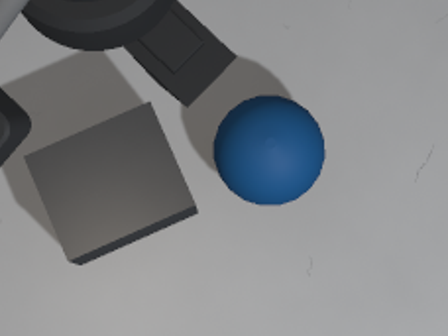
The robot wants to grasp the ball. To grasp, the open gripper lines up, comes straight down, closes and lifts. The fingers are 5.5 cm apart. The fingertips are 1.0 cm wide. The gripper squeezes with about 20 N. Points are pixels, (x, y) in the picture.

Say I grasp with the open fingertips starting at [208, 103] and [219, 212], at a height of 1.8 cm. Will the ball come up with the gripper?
No
